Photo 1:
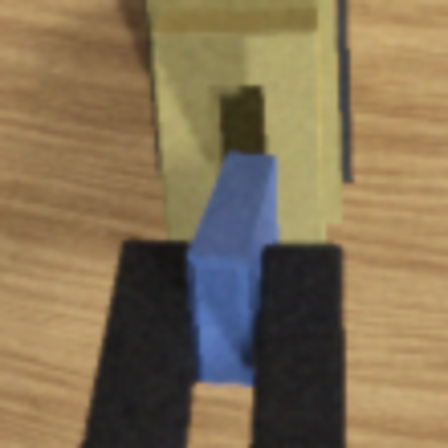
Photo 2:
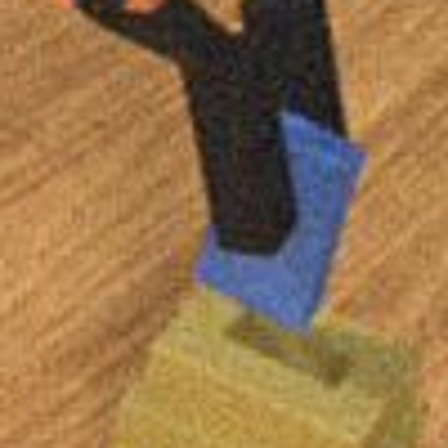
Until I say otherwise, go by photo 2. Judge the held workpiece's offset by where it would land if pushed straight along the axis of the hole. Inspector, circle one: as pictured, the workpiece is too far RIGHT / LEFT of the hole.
Left

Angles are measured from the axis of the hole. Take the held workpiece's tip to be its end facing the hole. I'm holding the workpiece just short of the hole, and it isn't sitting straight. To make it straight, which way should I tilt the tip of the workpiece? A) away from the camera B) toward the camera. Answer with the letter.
A
